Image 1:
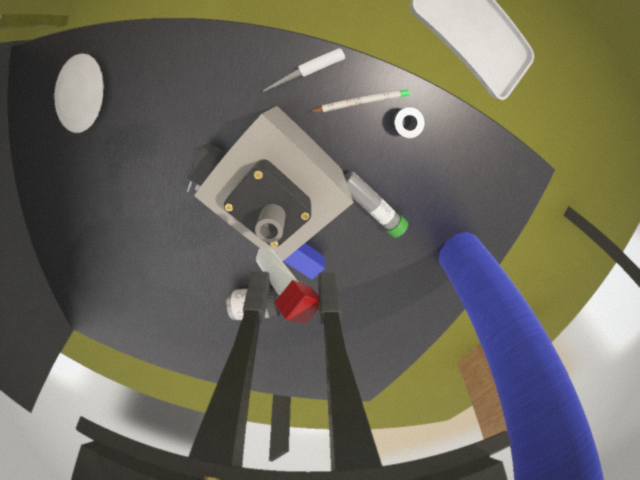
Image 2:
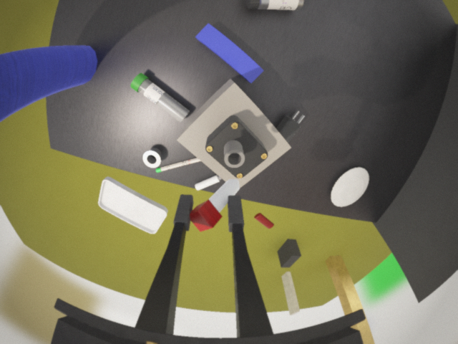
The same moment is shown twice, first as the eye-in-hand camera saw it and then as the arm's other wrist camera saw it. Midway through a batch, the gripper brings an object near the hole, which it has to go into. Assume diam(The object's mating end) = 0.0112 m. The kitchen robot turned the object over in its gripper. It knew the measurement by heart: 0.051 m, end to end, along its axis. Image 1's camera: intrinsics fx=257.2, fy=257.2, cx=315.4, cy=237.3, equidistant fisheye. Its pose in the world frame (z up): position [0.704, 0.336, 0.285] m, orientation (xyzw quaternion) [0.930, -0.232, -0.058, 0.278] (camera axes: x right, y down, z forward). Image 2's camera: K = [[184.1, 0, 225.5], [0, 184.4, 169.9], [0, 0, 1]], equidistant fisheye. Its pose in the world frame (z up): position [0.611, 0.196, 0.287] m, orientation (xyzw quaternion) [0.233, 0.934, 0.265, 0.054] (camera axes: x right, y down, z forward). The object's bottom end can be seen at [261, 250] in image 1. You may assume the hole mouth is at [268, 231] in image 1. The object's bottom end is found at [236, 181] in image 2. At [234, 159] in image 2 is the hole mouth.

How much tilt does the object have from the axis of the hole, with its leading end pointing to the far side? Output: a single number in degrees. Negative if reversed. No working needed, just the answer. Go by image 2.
6

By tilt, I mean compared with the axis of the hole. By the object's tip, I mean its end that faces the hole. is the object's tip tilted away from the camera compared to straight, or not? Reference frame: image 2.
yes

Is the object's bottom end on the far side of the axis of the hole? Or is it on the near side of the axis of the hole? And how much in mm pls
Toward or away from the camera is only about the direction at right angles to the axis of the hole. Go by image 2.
far side, 4.6 mm

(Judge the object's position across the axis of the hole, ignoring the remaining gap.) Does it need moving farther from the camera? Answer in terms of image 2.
No.
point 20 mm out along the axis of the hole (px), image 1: [264, 248]
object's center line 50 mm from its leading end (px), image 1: [304, 309]
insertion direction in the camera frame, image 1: [-0.02, -0.54, 0.84]
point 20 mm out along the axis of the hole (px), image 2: [236, 170]
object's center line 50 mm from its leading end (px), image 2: [200, 220]
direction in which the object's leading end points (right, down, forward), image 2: [0.49, -0.44, 0.75]
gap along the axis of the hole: 28.8 mm
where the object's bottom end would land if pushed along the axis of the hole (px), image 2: [234, 163]
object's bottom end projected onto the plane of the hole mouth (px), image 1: [268, 225]
